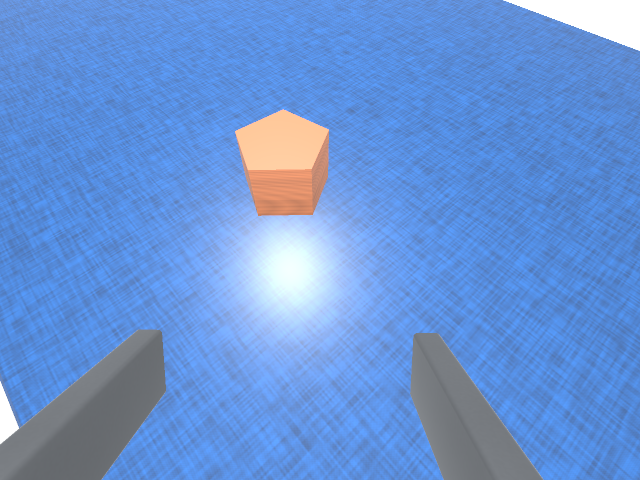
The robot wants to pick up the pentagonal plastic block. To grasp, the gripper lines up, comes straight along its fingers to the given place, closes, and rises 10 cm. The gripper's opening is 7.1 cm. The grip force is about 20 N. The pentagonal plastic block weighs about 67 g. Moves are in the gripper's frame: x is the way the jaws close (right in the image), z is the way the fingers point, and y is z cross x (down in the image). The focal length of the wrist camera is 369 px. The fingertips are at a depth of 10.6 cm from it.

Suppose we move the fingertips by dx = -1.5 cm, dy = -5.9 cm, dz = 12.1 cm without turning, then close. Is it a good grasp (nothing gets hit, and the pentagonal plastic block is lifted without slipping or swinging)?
Yes
